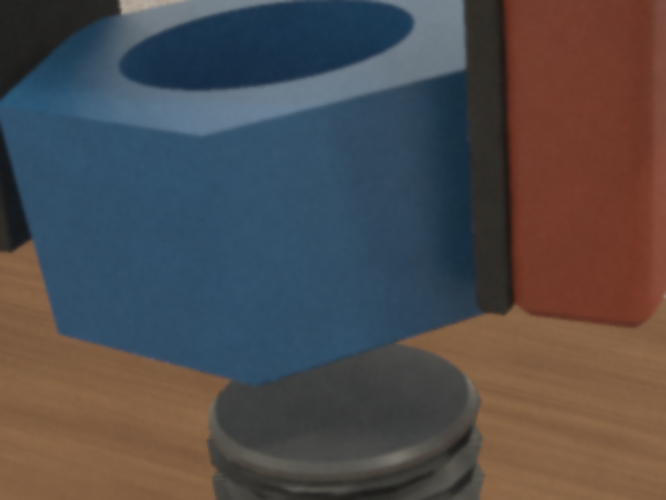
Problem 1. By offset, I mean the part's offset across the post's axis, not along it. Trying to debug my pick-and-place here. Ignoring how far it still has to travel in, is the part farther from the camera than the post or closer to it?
Farther
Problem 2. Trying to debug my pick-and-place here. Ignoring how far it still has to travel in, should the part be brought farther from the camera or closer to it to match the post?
Closer
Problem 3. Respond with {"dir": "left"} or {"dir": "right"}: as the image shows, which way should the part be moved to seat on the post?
{"dir": "right"}
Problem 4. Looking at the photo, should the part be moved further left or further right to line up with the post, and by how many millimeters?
Further right, 1.5 mm
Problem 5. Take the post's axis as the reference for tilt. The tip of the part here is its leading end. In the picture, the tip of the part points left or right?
right
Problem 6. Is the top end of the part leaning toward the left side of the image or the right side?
Left side
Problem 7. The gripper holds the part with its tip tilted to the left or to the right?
The tip is tilted to the right.
